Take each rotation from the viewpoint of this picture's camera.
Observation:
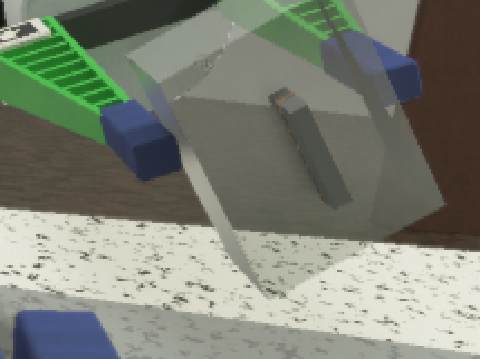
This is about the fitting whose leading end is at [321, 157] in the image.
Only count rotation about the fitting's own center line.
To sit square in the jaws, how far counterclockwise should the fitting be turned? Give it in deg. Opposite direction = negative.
-13
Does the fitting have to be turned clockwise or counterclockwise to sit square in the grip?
Clockwise
